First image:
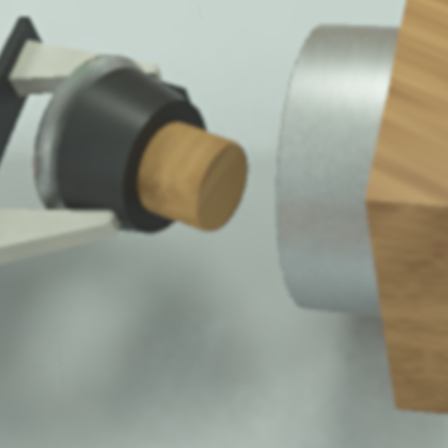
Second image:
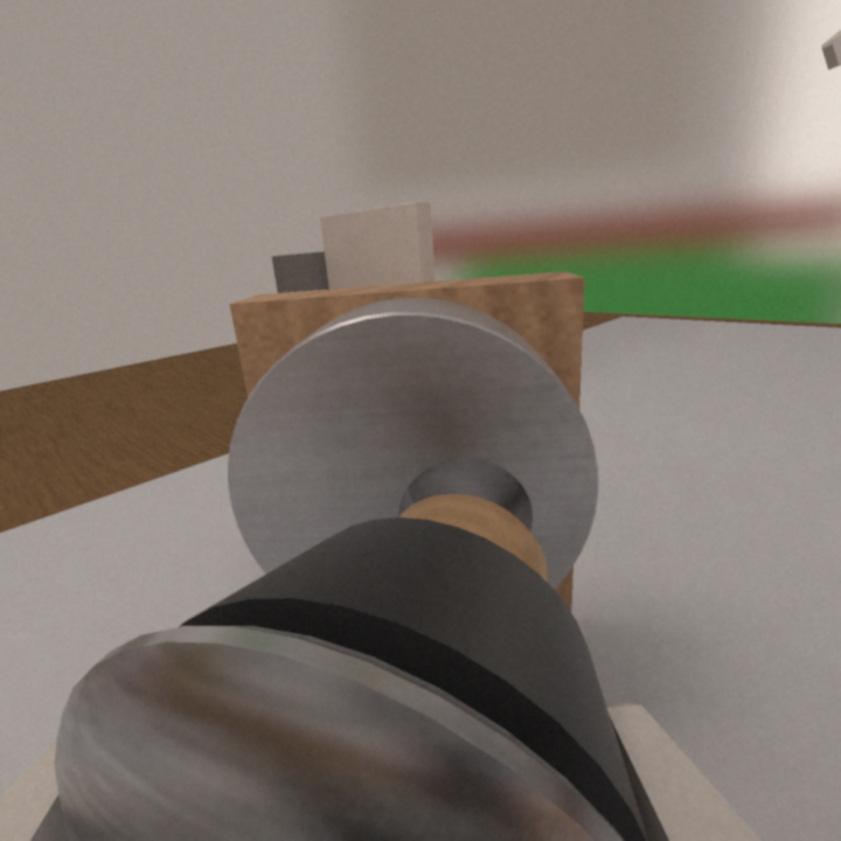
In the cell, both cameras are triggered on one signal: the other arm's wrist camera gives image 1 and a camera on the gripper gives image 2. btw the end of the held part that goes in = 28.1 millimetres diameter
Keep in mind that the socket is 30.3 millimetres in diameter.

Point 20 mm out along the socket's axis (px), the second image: x=468, y=575
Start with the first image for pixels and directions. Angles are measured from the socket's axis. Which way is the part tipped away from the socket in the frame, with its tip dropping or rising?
dropping
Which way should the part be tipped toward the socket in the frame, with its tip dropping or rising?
rising
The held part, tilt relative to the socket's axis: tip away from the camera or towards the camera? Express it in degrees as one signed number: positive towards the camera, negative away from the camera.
9.2
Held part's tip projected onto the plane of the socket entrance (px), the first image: x=307, y=194
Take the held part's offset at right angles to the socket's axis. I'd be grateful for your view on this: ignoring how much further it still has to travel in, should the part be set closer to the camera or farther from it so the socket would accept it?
farther
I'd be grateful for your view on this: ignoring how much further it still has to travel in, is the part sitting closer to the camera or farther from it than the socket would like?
closer
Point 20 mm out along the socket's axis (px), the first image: x=245, y=205
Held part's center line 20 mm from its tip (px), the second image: x=432, y=647
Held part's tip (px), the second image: x=465, y=562
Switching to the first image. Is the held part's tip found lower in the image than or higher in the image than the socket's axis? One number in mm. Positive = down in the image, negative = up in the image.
-4.5
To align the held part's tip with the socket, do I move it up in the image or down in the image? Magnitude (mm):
4.5 mm down
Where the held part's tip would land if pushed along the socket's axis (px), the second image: x=461, y=492
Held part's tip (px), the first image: x=223, y=187
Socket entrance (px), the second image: x=464, y=519
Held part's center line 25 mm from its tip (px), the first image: x=157, y=164
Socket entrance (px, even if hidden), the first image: x=310, y=211
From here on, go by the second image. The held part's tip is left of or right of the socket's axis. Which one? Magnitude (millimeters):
0.4 mm left
